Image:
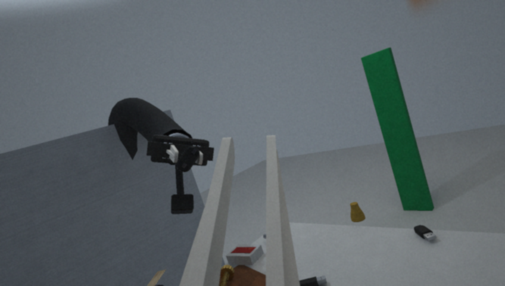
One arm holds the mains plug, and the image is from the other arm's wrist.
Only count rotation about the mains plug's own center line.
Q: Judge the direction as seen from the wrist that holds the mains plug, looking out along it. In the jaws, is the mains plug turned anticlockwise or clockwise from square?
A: anticlockwise
